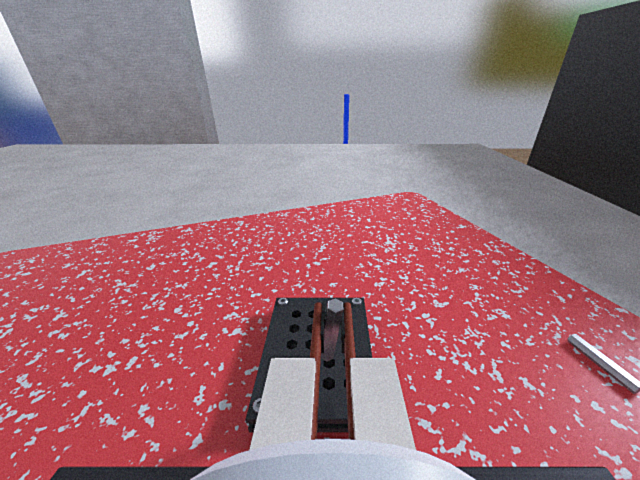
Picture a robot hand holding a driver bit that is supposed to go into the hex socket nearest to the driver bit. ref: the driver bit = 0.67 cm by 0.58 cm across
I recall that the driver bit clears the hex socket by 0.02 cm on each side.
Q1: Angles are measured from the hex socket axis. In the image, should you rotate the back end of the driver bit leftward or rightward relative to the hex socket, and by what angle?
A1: Leftward, 6°
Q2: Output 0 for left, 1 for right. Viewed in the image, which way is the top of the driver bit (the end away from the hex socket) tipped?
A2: 1
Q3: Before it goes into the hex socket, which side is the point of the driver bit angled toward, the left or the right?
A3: It's angled toward the left.
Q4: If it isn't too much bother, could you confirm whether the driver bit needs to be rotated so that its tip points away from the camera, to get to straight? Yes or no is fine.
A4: No
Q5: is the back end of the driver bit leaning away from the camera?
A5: no
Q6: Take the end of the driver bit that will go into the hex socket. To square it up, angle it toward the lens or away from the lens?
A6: Toward the lens
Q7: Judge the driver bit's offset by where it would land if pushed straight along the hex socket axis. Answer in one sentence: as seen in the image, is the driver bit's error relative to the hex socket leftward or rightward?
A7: Its error is leftward.
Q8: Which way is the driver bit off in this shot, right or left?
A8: It's off to the left.
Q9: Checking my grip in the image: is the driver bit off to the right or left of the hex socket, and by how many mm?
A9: Left, 1 mm
